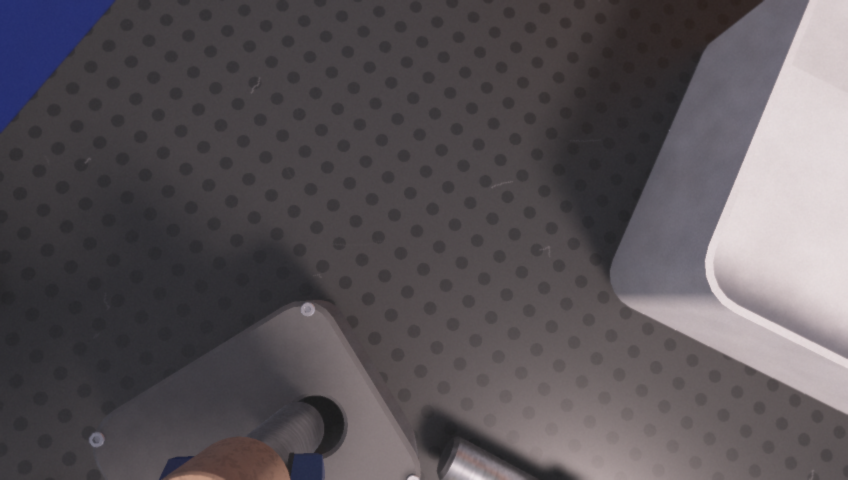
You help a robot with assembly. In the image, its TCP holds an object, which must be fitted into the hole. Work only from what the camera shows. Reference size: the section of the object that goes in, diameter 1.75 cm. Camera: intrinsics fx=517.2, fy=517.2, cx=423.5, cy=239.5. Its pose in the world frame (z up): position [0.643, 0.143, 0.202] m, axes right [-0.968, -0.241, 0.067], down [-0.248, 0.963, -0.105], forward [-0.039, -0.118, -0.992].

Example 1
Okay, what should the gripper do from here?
Swing the object's rear end 4° right, pivoting on its tip. Shift the object 4.9 mm right. Then push it straight in.
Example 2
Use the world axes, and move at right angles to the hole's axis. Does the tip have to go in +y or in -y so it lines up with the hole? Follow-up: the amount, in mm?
1.2 mm -y
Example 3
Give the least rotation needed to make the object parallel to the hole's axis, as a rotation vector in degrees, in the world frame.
[1, -4, 0]
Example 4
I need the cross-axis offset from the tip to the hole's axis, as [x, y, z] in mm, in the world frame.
[-4.7, -1.2, 0.0]
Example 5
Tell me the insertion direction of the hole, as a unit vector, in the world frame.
[0.00, 0.00, -1.00]
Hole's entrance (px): [314, 426]
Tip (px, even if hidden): [298, 428]
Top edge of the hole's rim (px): [315, 396]
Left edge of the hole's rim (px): [284, 426]
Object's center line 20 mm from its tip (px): [281, 445]
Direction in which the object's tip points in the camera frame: [0.00, 0.11, 0.99]
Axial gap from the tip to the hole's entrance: 1.9 mm
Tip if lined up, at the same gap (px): [313, 427]
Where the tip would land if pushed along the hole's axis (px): [299, 426]
